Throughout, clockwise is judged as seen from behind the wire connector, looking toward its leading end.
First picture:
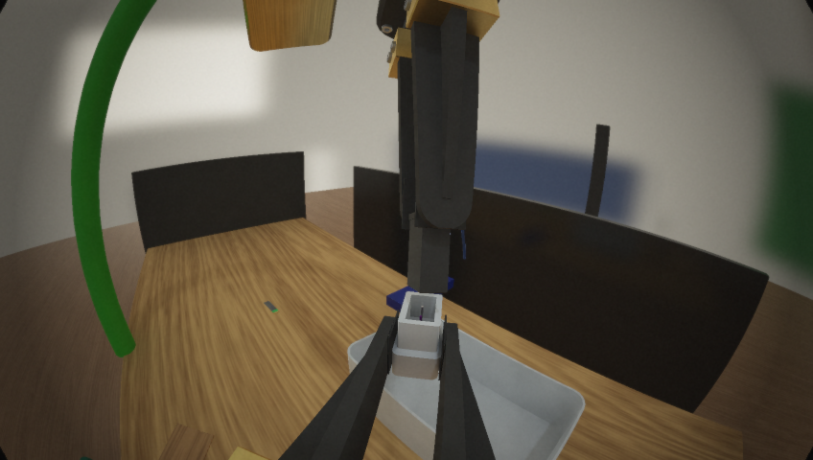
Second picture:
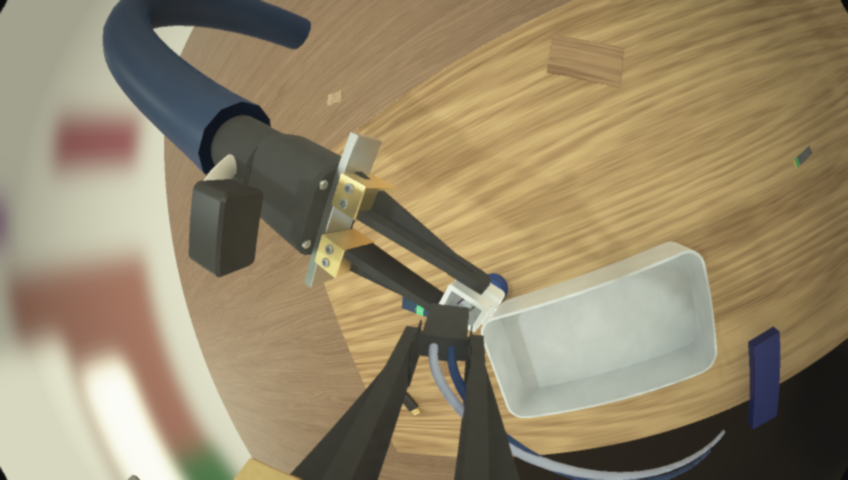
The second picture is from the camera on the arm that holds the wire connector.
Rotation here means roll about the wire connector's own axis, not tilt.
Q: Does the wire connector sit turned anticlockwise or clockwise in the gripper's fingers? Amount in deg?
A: 0°
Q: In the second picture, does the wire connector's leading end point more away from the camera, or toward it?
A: away
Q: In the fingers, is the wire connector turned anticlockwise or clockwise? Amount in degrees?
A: 0°
